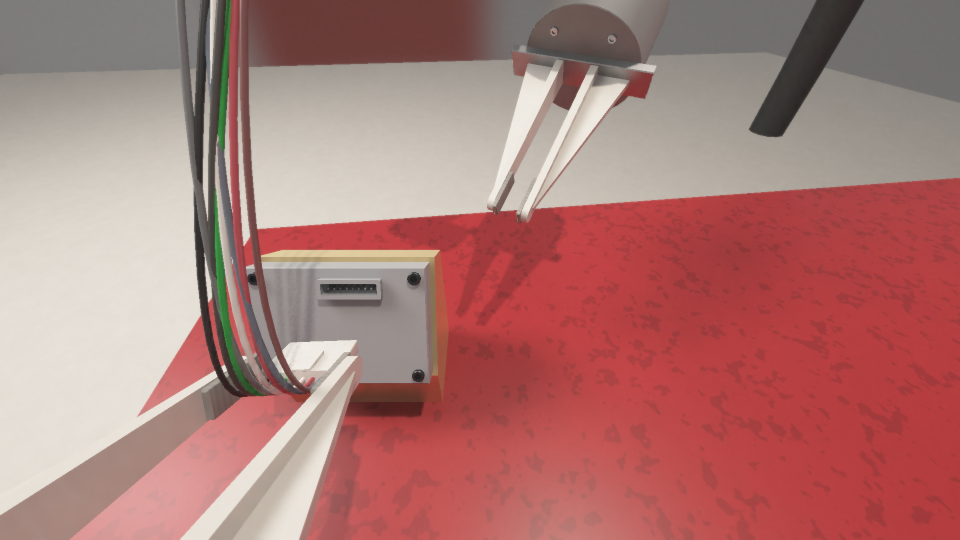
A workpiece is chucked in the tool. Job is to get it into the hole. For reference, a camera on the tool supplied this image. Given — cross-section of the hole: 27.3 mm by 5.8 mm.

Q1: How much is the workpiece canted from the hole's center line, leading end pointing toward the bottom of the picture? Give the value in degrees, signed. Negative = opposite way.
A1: -2

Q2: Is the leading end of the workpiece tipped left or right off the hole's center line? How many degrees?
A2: Left, 5°

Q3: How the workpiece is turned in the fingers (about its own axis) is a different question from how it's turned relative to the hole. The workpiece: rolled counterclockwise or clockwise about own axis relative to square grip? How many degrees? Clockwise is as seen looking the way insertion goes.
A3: 0°

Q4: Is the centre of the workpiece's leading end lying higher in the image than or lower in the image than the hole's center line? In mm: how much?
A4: Lower, 17.2 mm

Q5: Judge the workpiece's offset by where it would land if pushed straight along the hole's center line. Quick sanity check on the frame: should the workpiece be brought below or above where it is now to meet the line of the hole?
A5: Above
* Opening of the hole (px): (348, 289)
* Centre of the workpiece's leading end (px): (324, 347)
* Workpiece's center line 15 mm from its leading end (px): (309, 366)
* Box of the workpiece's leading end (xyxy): [290, 339, 358, 354]
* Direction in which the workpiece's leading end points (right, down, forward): [-0.09, -0.24, 0.97]
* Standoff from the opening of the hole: 26.2 mm
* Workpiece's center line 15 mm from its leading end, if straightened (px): (306, 364)
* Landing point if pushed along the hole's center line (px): (349, 323)
